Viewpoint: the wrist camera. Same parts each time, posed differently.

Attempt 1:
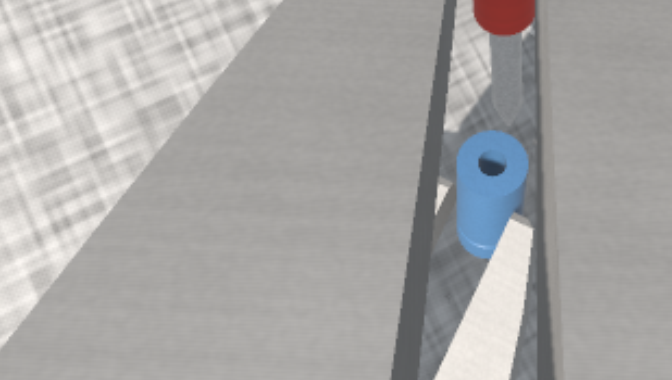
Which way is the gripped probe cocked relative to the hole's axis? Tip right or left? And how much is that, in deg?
Right, 3°
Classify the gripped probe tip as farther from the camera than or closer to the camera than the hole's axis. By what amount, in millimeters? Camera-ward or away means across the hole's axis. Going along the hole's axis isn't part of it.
Closer, 1 mm
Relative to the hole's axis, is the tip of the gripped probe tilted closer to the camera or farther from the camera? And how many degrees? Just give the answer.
Closer, 1°
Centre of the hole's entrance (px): (492, 163)
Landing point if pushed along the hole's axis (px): (505, 170)
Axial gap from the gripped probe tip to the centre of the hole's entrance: 20 mm

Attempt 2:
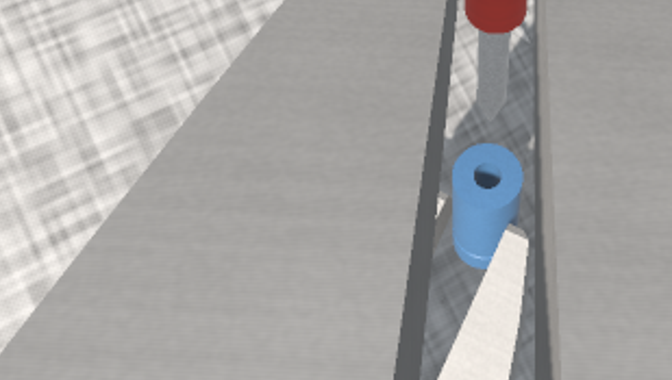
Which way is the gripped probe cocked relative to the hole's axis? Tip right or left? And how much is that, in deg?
0°
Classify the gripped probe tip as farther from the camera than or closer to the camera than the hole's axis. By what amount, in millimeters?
0 mm
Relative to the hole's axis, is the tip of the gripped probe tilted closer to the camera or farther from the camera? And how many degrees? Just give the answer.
0°
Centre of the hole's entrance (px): (487, 175)
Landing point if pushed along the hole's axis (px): (487, 175)
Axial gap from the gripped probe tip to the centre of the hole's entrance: 25 mm

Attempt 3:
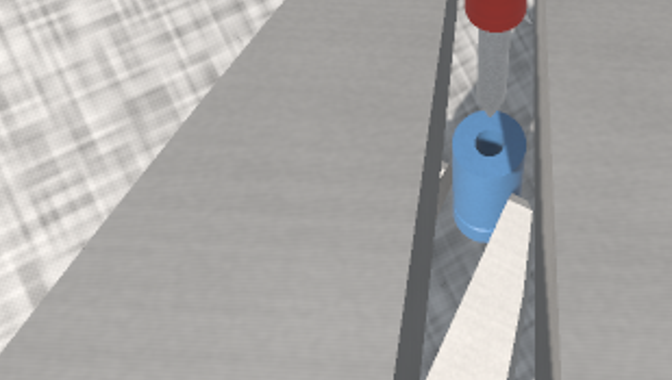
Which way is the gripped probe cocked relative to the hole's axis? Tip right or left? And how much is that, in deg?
0°
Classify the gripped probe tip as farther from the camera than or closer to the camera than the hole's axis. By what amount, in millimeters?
0 mm
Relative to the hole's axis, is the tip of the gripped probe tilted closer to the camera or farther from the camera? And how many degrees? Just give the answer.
0°
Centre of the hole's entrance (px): (489, 143)
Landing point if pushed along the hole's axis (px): (488, 142)
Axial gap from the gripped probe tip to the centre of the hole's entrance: 12 mm

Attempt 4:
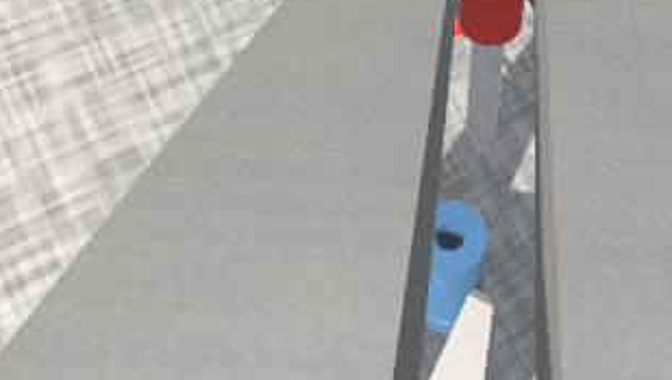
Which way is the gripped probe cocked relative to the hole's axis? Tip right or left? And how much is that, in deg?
Left, 2°
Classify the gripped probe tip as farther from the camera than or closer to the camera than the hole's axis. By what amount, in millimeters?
Farther, 7 mm
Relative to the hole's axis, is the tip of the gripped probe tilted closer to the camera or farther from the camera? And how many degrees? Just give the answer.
Closer, 6°
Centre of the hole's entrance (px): (449, 236)
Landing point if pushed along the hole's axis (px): (476, 204)
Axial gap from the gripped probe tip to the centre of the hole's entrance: 21 mm

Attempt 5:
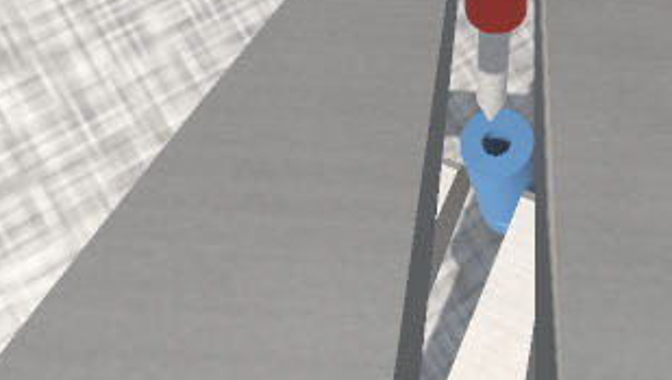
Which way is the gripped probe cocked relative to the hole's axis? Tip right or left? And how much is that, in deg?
Left, 9°
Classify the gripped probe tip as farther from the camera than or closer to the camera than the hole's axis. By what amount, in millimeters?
0 mm
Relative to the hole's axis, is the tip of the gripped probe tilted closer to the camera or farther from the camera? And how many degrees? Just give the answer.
Closer, 1°
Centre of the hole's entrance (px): (496, 142)
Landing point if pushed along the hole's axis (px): (496, 141)
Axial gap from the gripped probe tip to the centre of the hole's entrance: 11 mm

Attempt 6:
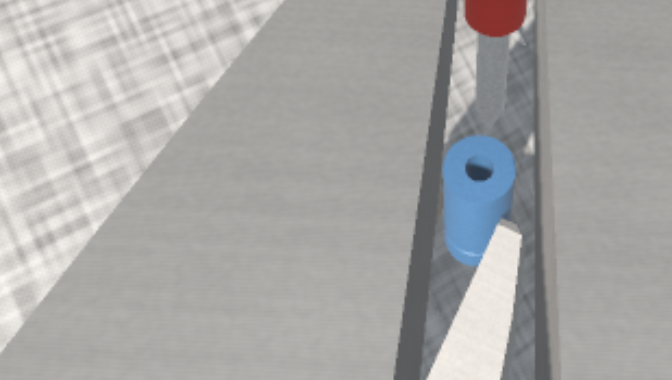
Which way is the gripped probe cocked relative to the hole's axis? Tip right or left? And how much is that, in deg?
0°
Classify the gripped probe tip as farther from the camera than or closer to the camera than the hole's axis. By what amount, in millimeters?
0 mm
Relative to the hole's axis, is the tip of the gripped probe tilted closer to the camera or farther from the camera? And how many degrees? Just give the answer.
Closer, 1°
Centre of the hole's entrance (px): (479, 168)
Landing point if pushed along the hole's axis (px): (486, 170)
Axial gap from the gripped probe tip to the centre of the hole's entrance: 18 mm

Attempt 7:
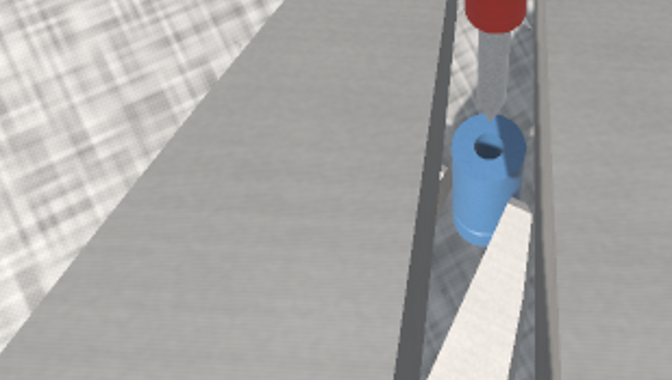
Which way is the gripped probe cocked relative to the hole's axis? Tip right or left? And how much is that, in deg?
0°
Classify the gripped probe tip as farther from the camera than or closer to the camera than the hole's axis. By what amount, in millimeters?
0 mm
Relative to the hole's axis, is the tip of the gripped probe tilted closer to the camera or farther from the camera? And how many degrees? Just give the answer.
0°
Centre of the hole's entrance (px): (488, 146)
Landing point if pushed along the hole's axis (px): (488, 146)
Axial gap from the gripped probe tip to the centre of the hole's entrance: 12 mm

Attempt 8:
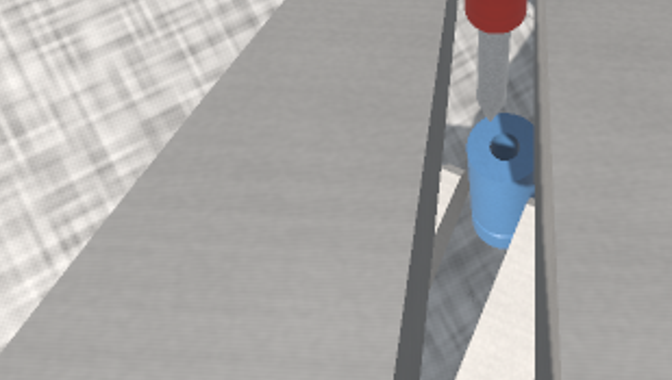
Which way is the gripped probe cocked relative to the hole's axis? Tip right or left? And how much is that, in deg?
Left, 2°
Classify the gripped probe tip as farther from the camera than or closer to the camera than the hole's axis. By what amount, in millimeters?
Farther, 2 mm
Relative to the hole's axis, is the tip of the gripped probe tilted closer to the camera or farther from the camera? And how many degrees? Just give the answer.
0°
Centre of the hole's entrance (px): (504, 146)
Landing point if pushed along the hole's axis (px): (491, 139)
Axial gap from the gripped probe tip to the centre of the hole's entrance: 8 mm
